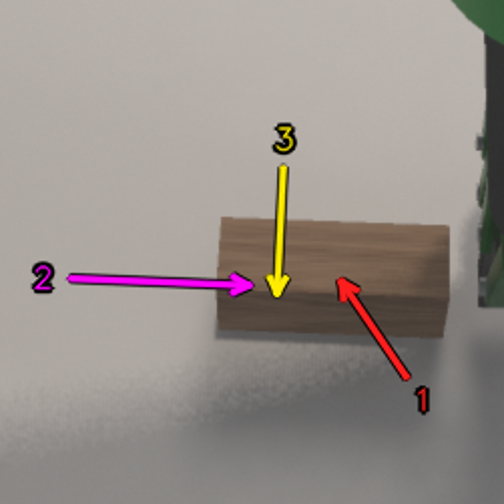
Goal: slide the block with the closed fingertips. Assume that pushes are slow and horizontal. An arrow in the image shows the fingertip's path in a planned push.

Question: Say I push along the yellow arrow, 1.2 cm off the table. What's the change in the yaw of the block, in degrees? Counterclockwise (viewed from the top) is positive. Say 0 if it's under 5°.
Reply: 43
